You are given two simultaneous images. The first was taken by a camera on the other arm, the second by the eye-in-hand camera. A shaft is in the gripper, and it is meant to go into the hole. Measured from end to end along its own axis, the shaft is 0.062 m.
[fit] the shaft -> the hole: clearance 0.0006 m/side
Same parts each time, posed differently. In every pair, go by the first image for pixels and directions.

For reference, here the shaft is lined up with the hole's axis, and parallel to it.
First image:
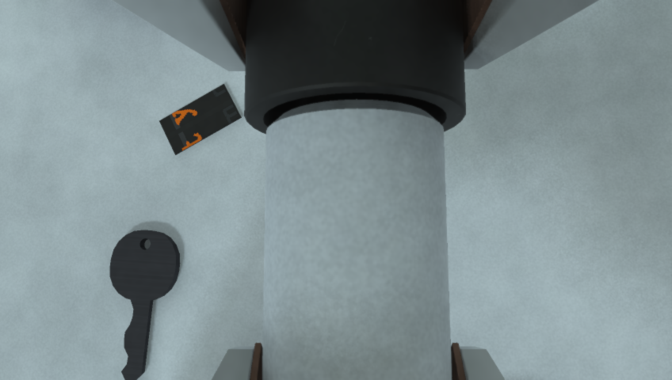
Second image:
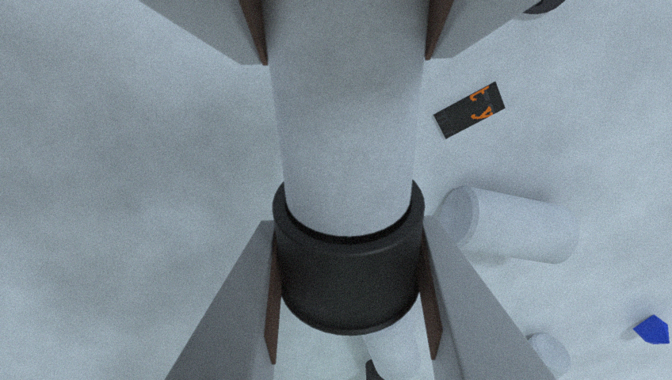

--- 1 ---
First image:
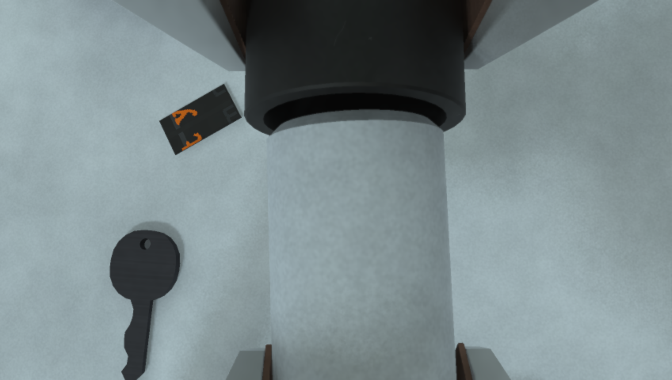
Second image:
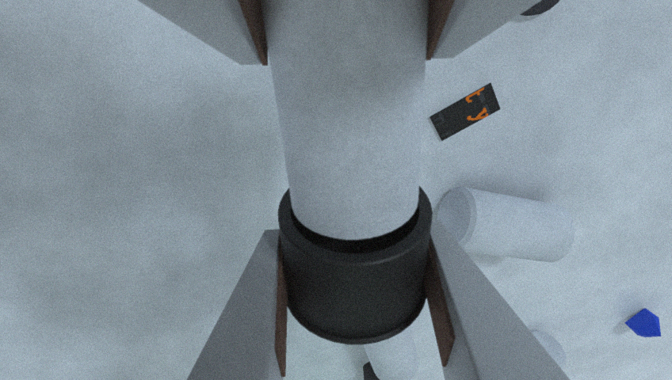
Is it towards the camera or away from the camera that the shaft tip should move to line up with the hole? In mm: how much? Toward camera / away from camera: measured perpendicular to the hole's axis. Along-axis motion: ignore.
0.0 mm

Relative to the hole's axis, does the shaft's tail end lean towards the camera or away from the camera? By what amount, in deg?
3.2 degrees away

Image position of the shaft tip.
[353, 128]

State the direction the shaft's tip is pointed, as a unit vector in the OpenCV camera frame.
[-0.04, -1.00, 0.07]

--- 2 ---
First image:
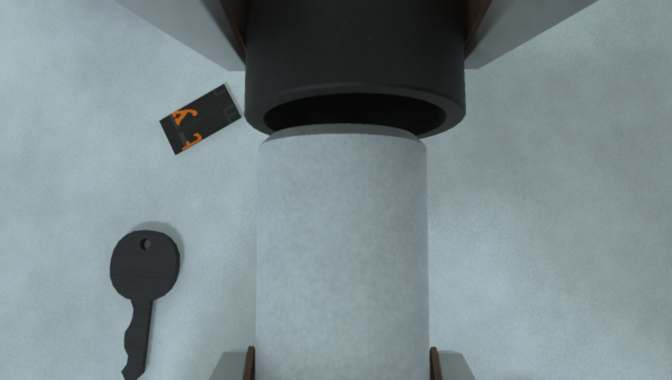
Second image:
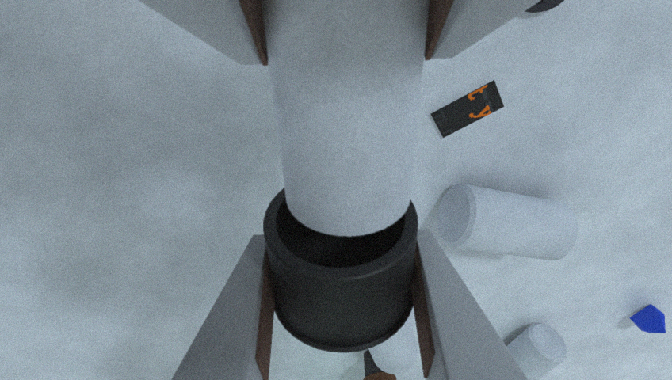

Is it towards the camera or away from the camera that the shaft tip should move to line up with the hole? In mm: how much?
4.3 mm towards

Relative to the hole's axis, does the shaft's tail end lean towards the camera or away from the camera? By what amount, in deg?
2.7 degrees away

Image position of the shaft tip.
[342, 139]

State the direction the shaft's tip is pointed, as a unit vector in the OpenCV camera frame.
[0.00, -1.00, 0.08]

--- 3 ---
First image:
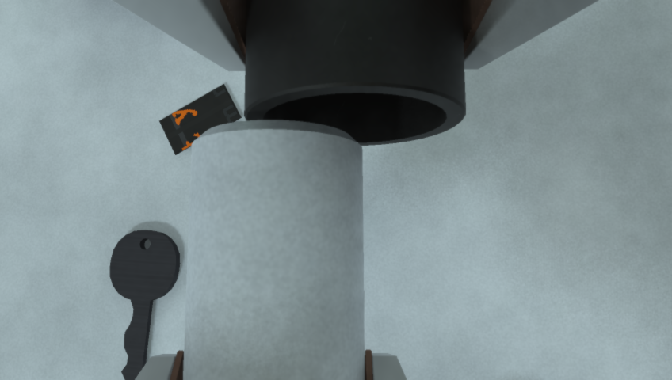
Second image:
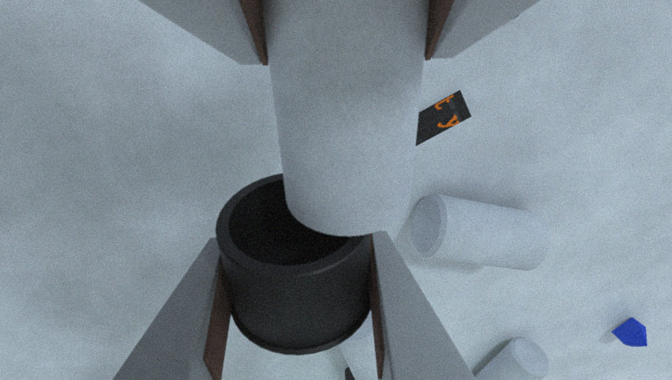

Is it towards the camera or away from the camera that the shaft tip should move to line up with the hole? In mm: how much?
4.4 mm towards

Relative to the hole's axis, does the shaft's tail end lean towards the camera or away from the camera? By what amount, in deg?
0.0 degrees

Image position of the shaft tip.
[279, 139]

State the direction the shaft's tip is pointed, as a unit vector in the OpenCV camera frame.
[0.00, -0.99, 0.12]

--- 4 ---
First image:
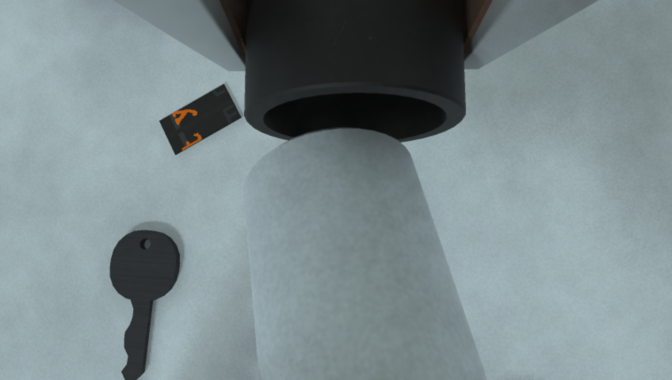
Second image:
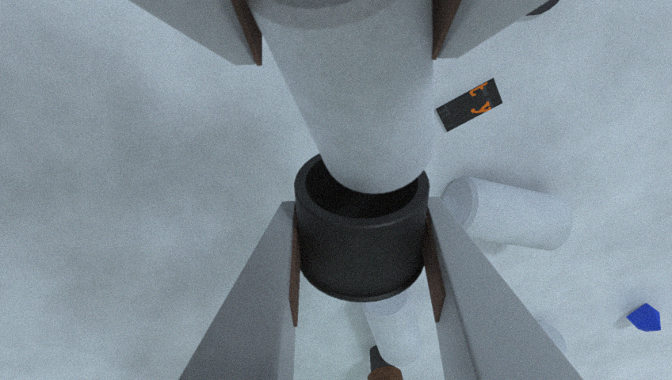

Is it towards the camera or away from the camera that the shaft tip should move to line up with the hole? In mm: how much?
3.8 mm towards

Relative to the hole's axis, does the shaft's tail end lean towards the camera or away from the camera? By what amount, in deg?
25.8 degrees towards

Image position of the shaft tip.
[328, 176]

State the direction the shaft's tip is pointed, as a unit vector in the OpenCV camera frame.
[-0.18, -0.82, 0.54]

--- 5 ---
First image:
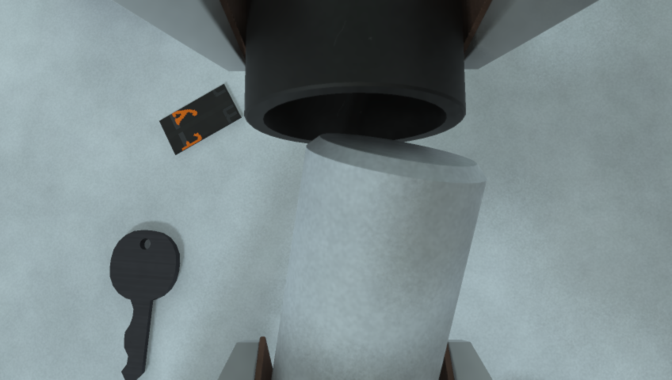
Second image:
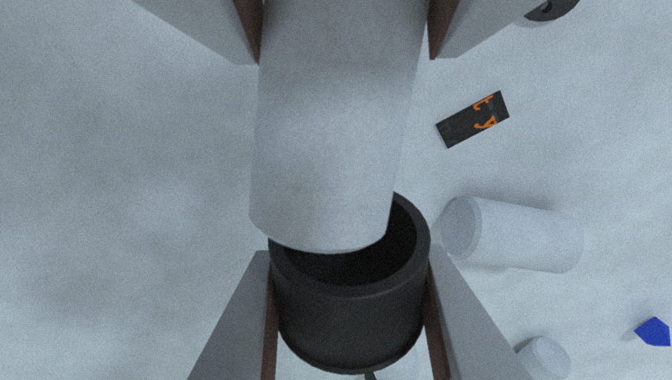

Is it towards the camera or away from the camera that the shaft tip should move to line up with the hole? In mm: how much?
1.7 mm away

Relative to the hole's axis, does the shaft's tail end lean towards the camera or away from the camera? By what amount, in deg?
19.1 degrees away

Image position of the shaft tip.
[397, 148]

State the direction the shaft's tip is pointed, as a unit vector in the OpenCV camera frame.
[0.16, -0.96, -0.22]
